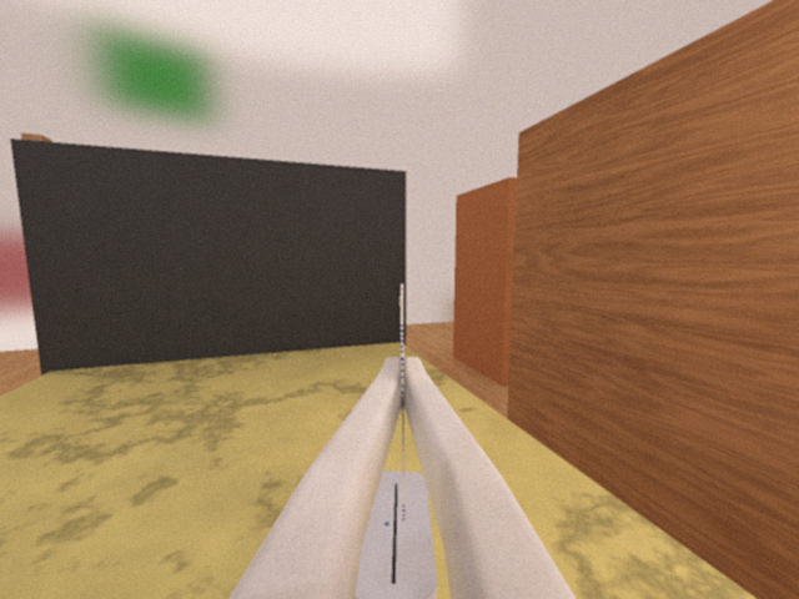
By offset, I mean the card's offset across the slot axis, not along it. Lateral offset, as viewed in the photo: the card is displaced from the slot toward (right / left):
Right
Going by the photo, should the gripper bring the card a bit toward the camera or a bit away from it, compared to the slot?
A bit toward the camera, 11 mm.
